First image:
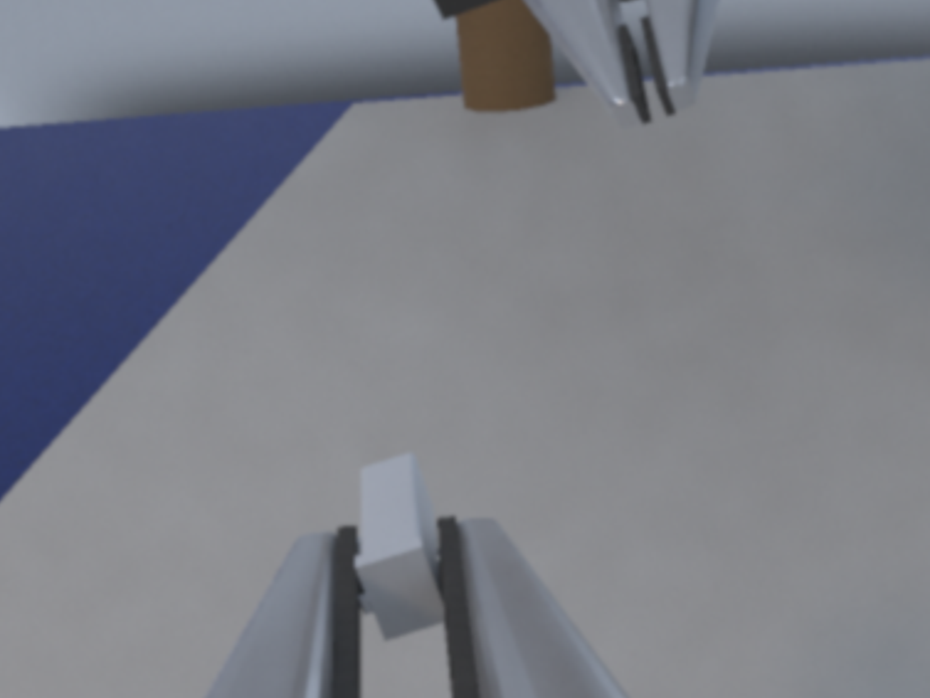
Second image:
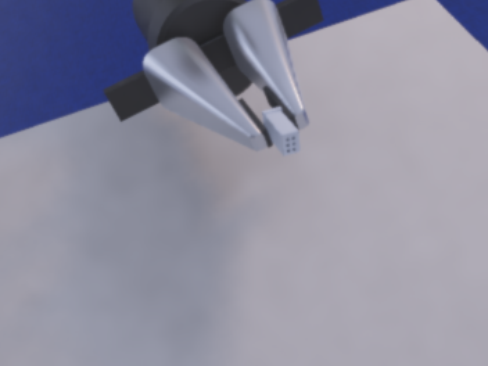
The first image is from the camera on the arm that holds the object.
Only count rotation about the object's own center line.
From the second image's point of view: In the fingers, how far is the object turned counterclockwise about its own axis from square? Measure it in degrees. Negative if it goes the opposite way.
-15
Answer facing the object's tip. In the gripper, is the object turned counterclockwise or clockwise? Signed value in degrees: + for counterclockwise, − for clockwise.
-15
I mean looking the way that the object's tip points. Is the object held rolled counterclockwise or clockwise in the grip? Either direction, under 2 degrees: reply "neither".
Counterclockwise
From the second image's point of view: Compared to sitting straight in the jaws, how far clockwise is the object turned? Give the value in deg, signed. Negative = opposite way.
15
